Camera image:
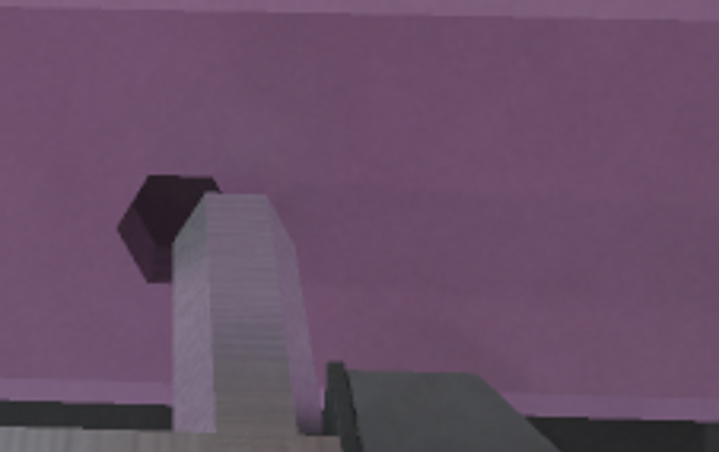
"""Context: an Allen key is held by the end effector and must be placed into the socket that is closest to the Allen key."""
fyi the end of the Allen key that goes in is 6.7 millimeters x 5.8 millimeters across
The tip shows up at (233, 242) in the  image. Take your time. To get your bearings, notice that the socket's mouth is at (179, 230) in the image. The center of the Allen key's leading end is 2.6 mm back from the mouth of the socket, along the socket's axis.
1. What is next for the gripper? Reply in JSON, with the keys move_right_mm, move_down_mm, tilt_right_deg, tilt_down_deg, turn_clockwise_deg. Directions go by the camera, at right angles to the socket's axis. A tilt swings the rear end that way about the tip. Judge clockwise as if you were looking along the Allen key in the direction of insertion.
{"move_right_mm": -3.1, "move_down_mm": 0.0, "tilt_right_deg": -3, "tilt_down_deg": -4, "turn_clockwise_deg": -1}
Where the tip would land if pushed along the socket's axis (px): (235, 230)
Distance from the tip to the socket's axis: 3 mm
